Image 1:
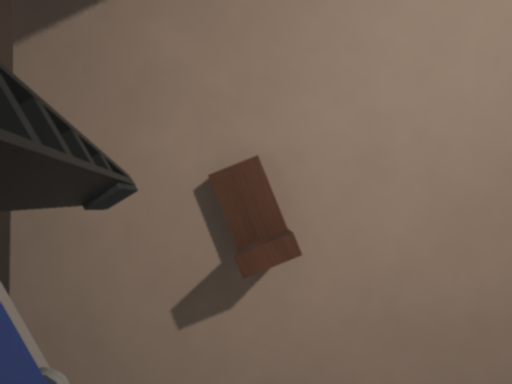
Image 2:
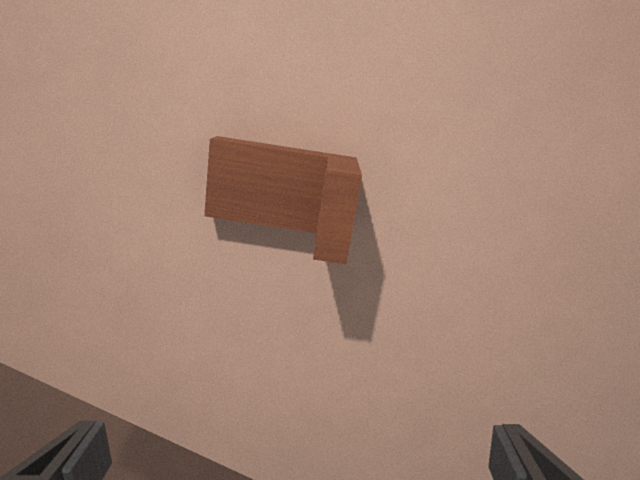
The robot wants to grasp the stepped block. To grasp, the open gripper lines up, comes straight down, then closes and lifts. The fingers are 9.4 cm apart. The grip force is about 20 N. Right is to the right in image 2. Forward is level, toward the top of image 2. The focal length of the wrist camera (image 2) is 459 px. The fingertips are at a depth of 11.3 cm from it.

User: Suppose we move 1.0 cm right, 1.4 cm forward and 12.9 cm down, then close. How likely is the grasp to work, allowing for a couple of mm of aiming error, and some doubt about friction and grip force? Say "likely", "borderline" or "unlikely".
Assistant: likely

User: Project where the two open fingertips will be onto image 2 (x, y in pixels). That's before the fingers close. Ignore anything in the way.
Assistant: [243, 233] and [430, 231]

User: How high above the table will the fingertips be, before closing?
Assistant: 3.0 cm

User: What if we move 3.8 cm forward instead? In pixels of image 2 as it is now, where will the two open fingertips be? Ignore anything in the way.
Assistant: [84, 303] and [510, 303]

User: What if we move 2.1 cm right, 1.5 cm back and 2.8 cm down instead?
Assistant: [221, 419] and [523, 421]

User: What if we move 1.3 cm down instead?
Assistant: [131, 407] and [474, 409]

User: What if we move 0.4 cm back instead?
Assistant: [111, 455] and [488, 459]

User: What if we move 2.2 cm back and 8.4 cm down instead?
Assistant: [205, 342] and [421, 342]

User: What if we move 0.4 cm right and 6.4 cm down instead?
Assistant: [197, 319] and [445, 319]
